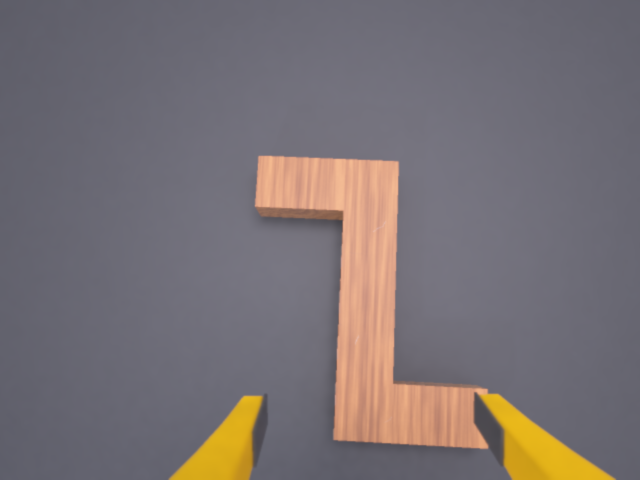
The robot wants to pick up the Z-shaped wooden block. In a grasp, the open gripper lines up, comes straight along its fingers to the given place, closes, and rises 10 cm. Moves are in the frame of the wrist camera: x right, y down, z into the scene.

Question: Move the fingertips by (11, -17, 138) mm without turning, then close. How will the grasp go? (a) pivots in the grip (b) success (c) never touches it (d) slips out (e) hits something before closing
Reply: b
